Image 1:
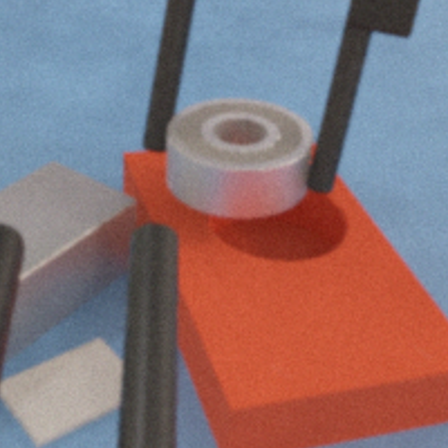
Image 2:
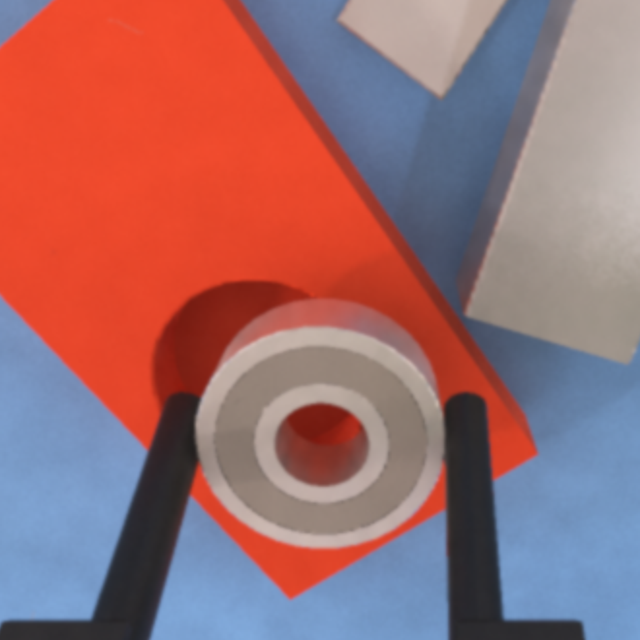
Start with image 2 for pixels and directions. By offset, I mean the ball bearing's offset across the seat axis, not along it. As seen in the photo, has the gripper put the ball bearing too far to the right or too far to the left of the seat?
It has put it too far to the right.
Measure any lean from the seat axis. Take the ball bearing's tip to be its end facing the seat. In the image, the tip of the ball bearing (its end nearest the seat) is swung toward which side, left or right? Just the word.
left
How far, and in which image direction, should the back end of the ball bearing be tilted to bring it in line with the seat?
2° to the left
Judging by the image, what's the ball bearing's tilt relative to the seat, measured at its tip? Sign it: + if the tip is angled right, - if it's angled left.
-2°
